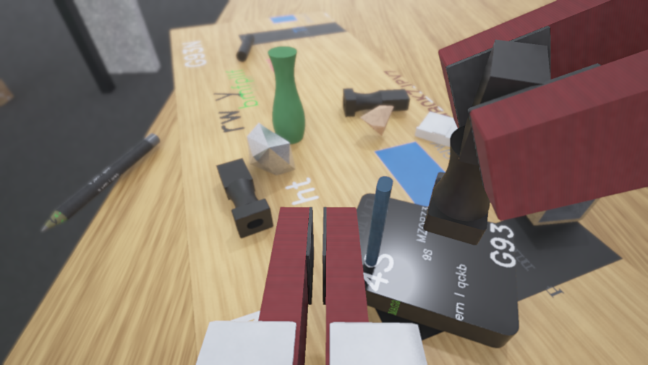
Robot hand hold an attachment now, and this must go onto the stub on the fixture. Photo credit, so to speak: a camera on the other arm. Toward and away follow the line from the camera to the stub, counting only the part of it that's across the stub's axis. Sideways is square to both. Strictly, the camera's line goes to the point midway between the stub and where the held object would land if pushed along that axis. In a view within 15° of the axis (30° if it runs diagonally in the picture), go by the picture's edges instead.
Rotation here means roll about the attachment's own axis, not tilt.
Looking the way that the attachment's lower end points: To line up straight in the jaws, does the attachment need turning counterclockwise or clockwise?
counterclockwise
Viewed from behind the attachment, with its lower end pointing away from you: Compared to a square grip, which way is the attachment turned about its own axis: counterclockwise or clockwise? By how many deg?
clockwise, 19.7°
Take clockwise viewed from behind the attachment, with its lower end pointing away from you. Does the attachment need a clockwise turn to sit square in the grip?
no
